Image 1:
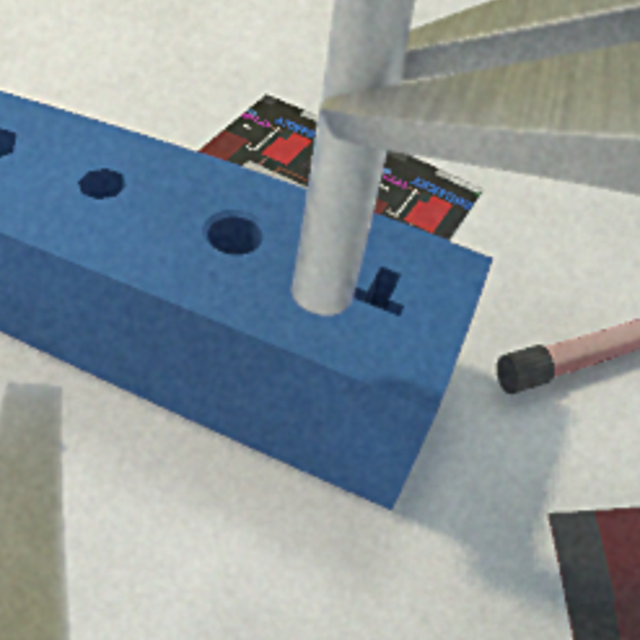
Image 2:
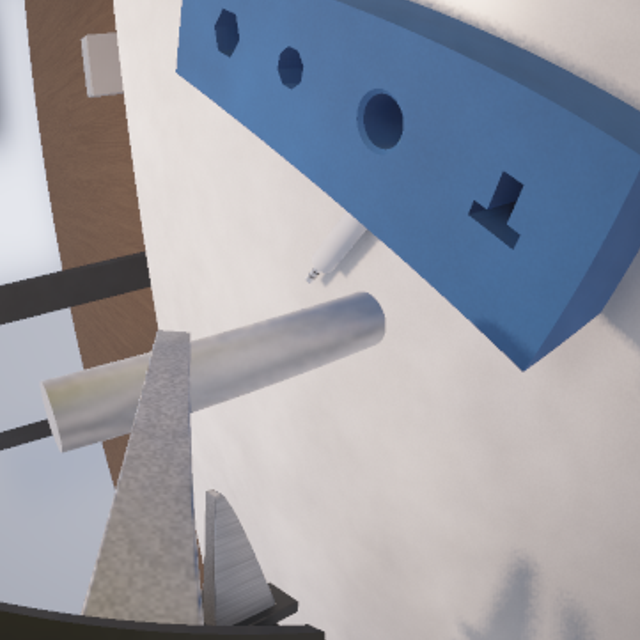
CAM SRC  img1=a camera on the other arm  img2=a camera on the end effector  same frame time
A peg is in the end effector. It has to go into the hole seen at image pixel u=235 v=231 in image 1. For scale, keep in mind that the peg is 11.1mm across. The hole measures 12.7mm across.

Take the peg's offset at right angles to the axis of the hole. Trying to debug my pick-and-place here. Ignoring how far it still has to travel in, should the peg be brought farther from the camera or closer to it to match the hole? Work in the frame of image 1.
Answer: Farther

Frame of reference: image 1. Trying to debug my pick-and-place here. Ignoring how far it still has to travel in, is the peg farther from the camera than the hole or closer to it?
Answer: Closer

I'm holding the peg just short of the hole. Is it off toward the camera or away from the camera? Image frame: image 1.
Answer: It's off toward the camera.

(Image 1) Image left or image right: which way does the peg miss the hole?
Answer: Image right

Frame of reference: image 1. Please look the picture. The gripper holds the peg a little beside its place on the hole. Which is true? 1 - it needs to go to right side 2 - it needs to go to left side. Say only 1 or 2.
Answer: 2

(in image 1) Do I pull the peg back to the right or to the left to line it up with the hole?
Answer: left

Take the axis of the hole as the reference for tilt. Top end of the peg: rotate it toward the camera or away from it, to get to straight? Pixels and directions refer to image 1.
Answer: Toward
